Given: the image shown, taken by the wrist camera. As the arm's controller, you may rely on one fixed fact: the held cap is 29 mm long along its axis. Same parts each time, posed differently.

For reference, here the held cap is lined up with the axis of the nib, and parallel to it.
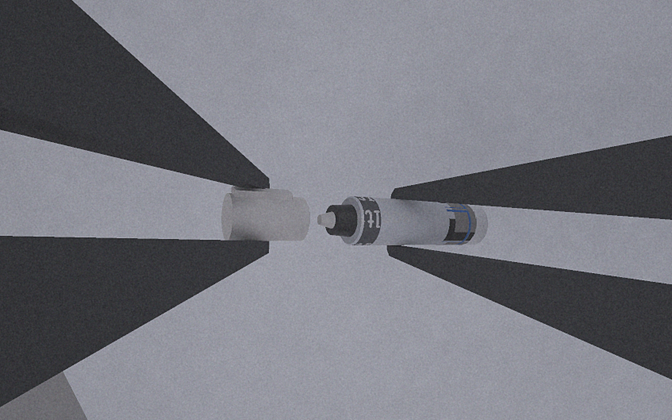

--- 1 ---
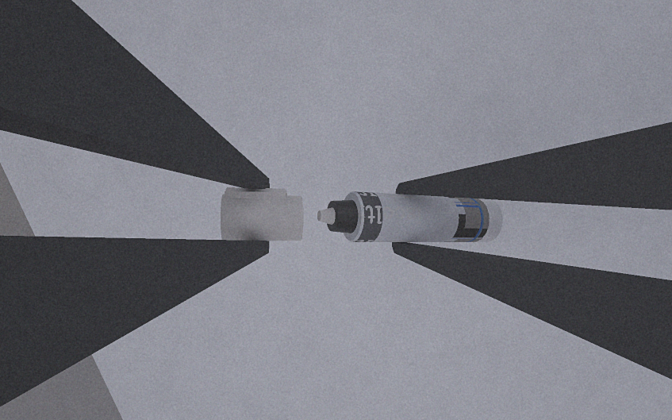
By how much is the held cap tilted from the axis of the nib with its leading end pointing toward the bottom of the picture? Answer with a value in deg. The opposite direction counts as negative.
-1

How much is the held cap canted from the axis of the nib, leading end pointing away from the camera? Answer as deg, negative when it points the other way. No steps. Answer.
-13

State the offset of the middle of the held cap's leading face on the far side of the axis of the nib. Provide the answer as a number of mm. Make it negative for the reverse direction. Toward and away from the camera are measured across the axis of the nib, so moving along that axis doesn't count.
-2

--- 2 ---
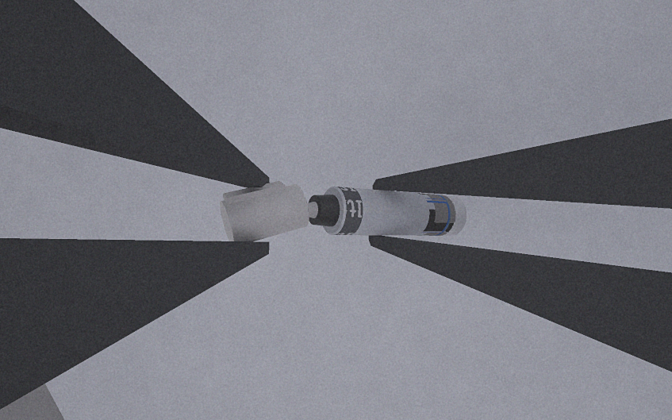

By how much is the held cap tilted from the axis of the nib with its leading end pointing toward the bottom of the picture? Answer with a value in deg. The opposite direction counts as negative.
-16

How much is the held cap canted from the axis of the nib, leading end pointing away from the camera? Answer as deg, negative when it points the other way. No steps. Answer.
-7

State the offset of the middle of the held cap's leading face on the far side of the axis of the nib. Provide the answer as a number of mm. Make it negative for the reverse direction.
-5

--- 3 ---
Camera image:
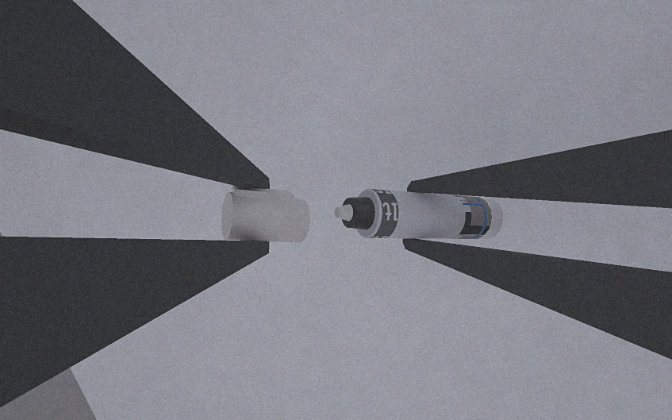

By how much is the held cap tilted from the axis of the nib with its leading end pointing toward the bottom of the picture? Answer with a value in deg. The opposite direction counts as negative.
+2

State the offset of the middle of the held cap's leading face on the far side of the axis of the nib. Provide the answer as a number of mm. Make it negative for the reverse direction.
+4

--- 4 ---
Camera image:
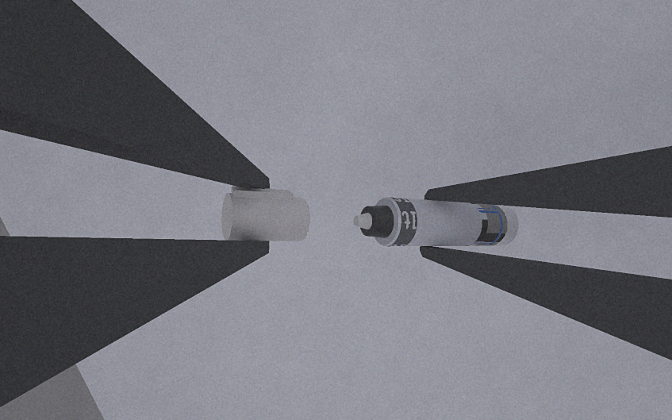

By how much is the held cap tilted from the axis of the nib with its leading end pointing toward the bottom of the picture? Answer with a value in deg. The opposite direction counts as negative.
0

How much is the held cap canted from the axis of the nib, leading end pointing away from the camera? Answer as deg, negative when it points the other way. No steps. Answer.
0

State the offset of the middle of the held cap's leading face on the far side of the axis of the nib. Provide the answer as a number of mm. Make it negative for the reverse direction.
+7

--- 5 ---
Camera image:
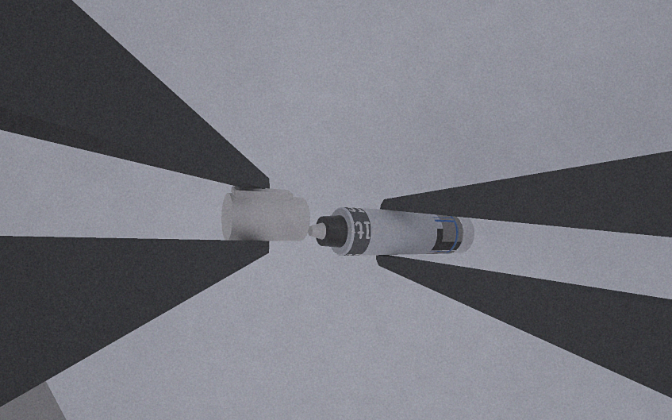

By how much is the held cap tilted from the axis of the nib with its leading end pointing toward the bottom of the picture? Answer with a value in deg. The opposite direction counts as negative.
0

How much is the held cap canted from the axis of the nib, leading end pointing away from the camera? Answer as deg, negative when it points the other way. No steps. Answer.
-2

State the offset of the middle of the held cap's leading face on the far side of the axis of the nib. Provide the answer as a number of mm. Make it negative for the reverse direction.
-3

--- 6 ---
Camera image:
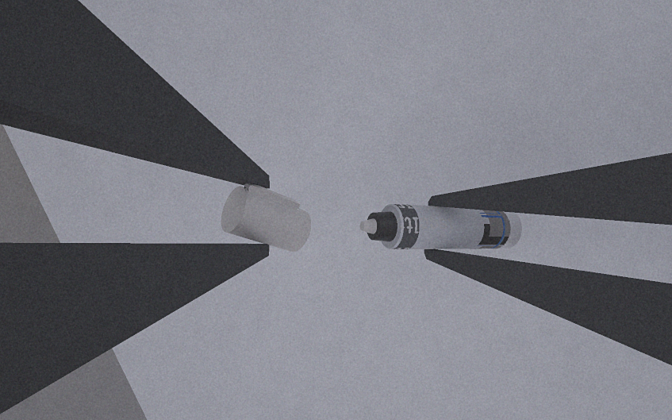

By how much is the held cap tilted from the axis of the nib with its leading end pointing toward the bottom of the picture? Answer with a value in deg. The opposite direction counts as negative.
+15

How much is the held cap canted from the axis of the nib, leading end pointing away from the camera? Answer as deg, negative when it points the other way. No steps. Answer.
+16

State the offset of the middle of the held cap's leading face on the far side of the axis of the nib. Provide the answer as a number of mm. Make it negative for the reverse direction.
-3

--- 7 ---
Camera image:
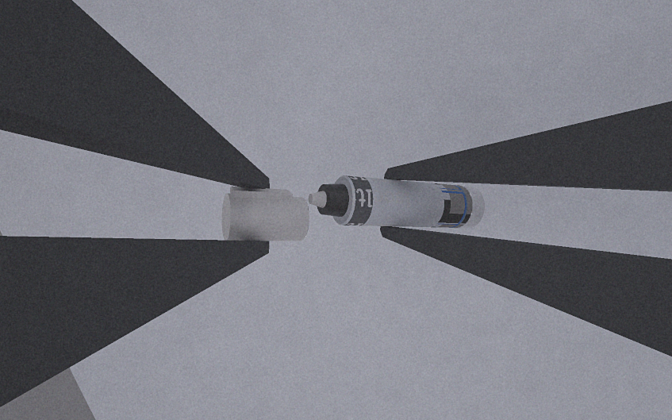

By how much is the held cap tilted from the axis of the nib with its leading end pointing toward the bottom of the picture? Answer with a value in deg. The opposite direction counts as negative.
0

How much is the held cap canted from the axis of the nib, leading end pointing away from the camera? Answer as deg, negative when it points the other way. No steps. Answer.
-2

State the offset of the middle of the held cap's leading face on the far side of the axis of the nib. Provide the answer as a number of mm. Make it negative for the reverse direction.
-1
